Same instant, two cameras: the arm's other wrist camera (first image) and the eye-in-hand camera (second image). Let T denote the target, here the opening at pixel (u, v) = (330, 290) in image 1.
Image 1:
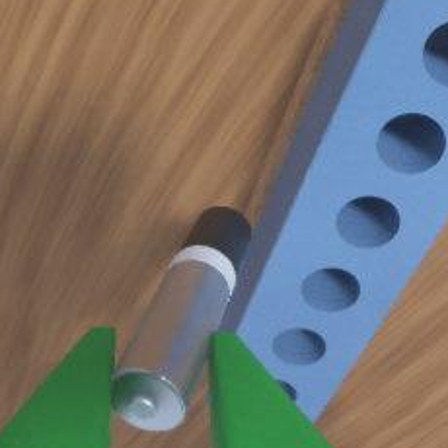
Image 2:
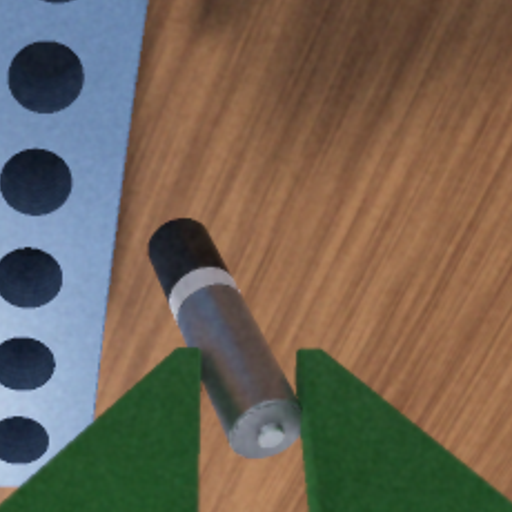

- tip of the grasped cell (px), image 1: [223, 231]
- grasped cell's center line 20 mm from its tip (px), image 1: [194, 294]
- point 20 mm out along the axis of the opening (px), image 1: [332, 367]
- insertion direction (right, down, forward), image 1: [0.04, -0.72, 0.69]
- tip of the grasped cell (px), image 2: [178, 244]
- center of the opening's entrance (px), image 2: [35, 182]
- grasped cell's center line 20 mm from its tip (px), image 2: [213, 318]
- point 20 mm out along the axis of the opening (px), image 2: [34, 240]
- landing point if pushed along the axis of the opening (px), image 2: [176, 237]
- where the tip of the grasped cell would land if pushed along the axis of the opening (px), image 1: [224, 223]
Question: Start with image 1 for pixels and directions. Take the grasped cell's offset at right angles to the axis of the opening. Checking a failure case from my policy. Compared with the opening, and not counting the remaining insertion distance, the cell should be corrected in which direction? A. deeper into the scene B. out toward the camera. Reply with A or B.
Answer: A
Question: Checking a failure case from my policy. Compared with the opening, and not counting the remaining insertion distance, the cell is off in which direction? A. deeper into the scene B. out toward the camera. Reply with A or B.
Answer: B
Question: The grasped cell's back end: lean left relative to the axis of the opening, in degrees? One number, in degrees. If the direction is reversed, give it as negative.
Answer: 7
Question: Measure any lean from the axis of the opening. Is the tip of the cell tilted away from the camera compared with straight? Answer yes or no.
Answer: yes
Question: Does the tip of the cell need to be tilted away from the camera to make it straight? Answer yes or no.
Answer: no
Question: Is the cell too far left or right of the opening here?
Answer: left
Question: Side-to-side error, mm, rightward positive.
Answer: -20 mm
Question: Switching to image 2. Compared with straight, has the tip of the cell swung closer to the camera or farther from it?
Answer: closer
